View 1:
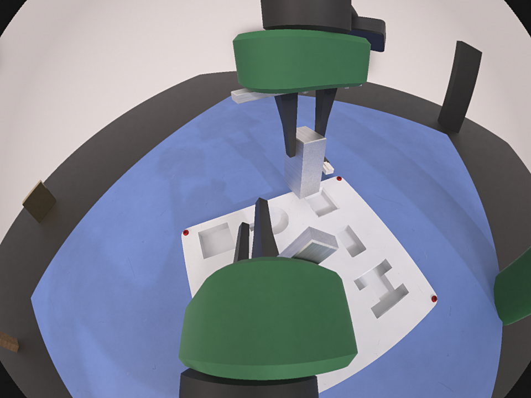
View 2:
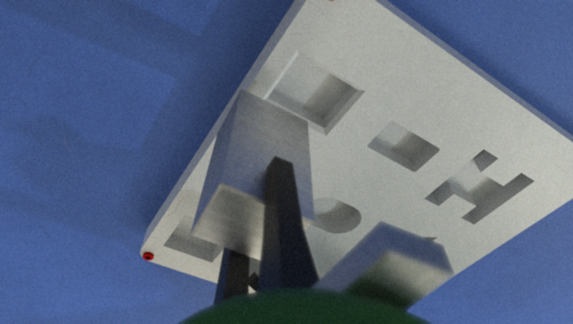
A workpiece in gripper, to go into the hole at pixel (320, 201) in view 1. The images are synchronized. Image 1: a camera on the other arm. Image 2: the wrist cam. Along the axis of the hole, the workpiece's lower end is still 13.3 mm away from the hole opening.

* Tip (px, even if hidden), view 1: [301, 187]
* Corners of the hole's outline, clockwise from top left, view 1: [303, 195], [322, 188], [338, 207], [318, 215]
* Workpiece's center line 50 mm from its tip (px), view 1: [304, 141]
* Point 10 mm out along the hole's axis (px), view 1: [322, 194]
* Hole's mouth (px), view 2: [312, 96]
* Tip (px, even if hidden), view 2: [262, 126]
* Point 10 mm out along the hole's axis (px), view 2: [314, 109]
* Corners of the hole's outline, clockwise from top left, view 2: [298, 56], [358, 92], [325, 131], [267, 100]
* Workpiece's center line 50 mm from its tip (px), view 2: [253, 212]
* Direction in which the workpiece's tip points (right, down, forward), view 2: [0.01, -0.59, 0.81]
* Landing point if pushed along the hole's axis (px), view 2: [263, 108]
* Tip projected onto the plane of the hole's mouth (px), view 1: [300, 196]

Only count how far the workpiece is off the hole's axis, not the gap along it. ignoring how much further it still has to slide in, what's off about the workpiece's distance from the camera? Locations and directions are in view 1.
it's too far

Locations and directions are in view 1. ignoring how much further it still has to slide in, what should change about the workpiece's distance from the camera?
make it closer

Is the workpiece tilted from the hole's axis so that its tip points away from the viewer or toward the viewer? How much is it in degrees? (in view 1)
Toward, 4°

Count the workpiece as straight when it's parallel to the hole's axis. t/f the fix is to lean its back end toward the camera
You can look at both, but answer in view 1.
true

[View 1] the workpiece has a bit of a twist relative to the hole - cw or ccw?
ccw
